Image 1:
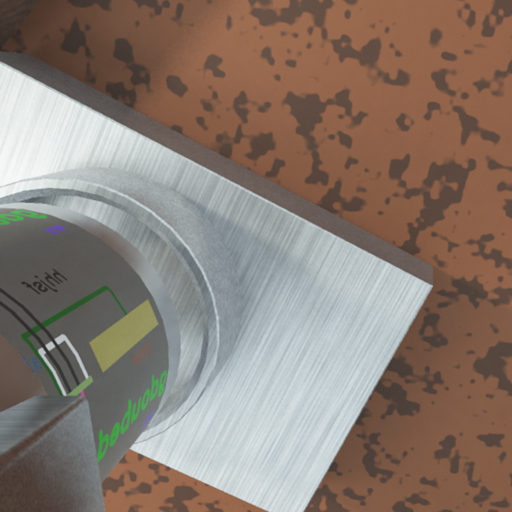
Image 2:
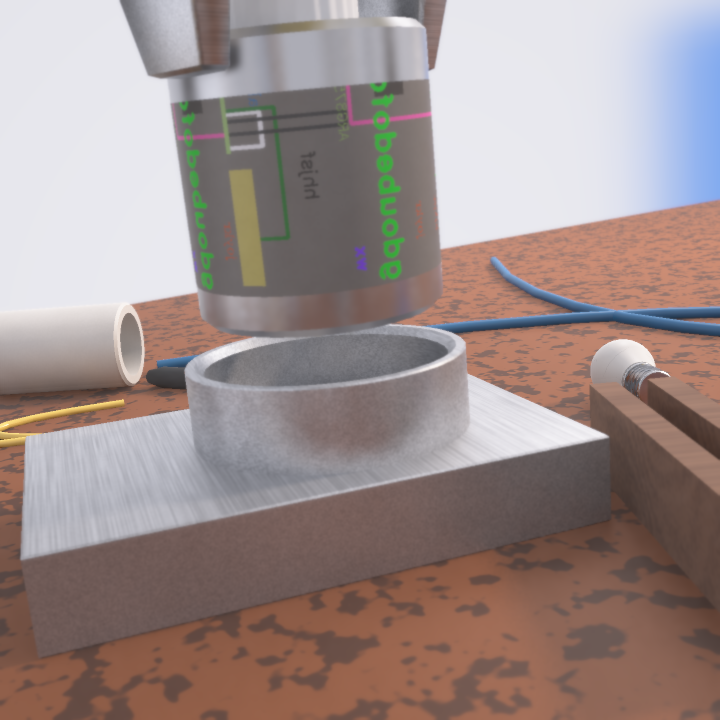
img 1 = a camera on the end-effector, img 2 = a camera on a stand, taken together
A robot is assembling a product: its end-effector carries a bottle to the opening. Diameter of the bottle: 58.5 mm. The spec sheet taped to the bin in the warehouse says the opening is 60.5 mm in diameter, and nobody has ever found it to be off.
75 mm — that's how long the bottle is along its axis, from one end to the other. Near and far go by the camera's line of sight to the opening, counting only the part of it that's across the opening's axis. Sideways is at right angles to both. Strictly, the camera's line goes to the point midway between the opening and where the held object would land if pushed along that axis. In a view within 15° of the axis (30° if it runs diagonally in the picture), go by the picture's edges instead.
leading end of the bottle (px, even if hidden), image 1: (48, 333)
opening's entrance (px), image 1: (73, 322)
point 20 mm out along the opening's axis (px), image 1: (20, 356)
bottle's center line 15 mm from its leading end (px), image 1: (6, 359)
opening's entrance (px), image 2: (325, 352)
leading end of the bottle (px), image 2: (323, 307)
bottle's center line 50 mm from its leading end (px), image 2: (300, 93)
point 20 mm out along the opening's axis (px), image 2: (317, 271)
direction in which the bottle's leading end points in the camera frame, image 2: [0.09, 0.96, 0.28]
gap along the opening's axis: 11 mm
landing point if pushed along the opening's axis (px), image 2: (327, 353)
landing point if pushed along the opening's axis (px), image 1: (76, 315)
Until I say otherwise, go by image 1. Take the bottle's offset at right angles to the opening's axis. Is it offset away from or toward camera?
Toward
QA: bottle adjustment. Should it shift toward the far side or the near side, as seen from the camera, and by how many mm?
Far side, 2 mm
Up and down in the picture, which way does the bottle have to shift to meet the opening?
Down
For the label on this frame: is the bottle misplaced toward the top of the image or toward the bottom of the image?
Top
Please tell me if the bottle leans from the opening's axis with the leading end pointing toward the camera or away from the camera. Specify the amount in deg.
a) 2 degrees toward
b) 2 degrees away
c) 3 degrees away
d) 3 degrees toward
c
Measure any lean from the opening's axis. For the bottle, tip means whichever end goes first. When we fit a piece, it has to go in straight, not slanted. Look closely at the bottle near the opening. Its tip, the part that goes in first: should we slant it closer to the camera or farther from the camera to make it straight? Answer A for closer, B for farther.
A
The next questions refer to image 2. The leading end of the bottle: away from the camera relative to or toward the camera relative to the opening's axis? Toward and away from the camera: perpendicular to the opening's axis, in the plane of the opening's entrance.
toward
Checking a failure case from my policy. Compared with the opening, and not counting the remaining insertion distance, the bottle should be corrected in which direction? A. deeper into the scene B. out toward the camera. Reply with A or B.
A
